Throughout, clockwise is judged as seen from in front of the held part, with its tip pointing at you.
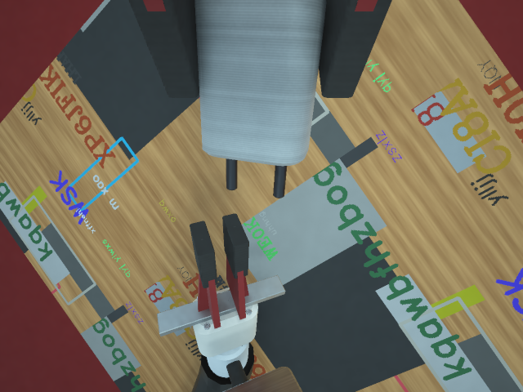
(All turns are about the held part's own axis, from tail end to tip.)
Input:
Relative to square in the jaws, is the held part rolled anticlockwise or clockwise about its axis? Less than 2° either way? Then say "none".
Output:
Anticlockwise
